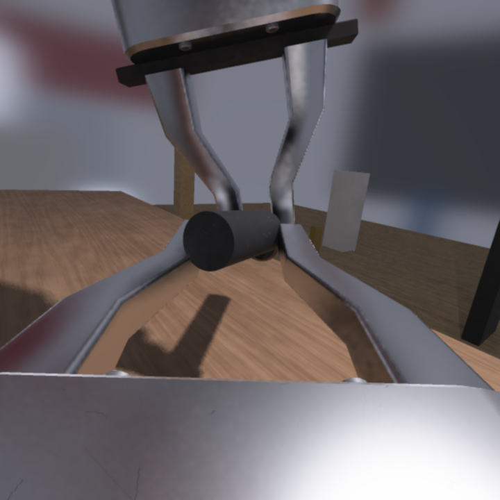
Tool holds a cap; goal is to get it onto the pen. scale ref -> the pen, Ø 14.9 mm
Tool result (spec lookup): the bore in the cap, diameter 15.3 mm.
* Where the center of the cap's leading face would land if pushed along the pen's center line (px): [262, 230]

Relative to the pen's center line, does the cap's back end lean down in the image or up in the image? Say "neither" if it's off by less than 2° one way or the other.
neither

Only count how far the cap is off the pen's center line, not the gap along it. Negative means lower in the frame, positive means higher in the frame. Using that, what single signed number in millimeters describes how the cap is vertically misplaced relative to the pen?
+8.6 mm

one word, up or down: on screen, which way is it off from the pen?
up
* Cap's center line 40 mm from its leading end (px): [216, 240]
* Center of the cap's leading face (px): [262, 231]
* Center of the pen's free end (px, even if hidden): [261, 248]

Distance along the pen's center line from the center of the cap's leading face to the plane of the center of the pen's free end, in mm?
Can't tell exactly when looking along the axis: probably 0 to 12 mm. A side view would settle it.

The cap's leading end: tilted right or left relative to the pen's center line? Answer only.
Right

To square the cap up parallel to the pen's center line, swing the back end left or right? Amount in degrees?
Right, 21°
